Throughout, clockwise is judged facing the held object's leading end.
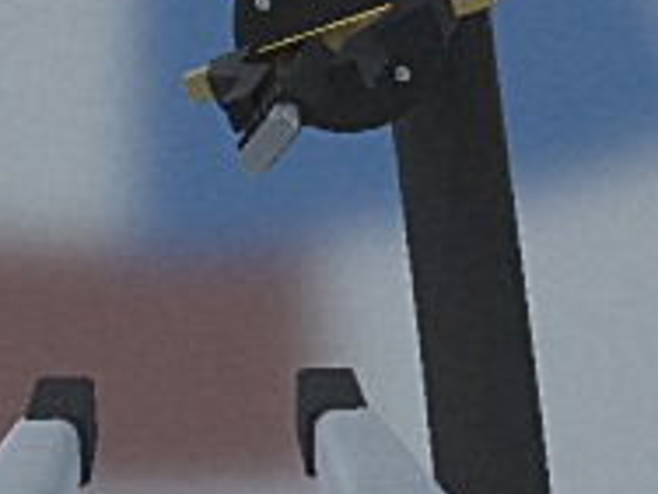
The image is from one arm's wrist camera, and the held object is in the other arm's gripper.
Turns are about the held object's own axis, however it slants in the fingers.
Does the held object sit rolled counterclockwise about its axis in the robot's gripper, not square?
Yes
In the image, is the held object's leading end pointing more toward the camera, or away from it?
Toward
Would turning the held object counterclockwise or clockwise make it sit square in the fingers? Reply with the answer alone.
Clockwise
